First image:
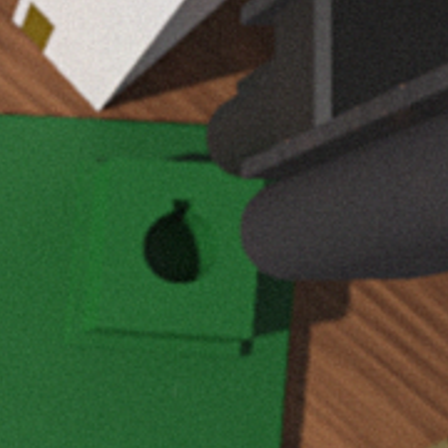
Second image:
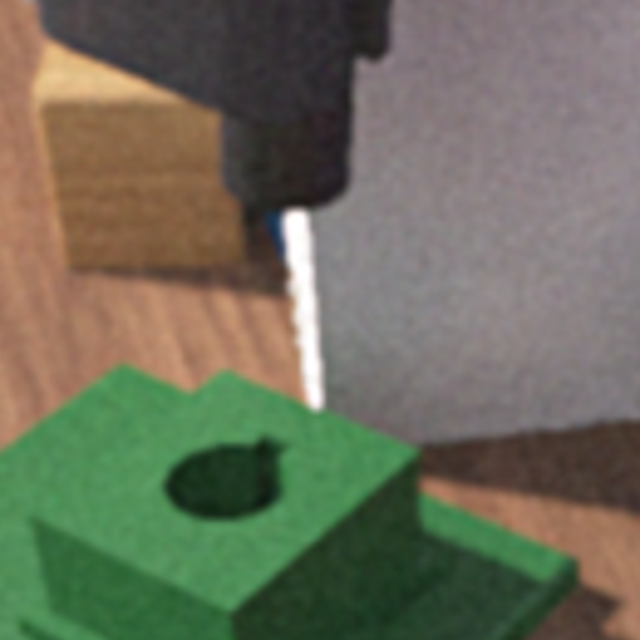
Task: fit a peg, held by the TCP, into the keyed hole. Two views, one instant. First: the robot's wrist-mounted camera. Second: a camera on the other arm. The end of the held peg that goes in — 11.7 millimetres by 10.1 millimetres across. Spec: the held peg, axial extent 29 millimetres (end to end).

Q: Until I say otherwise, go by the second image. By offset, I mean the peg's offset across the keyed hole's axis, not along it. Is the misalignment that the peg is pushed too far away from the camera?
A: Yes
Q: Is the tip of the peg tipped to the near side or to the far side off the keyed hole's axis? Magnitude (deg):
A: far side, 4.6°
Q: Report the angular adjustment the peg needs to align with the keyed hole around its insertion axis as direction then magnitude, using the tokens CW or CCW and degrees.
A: CW 4.7
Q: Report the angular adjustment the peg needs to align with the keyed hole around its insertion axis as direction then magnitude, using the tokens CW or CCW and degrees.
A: CW 4.7
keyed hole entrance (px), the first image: (180, 247)
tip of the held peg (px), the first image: (247, 136)
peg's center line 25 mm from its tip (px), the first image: (369, 72)
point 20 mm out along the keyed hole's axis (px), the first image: (228, 222)
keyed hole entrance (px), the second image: (226, 481)
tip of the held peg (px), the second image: (285, 175)
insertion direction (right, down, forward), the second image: [0.04, 0.68, 0.73]
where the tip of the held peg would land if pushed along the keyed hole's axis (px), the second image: (306, 423)
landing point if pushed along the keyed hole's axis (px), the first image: (190, 178)
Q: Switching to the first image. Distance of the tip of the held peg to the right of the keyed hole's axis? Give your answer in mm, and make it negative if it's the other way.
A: 1.3
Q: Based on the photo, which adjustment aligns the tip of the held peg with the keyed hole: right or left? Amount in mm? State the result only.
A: left, 1.3 mm
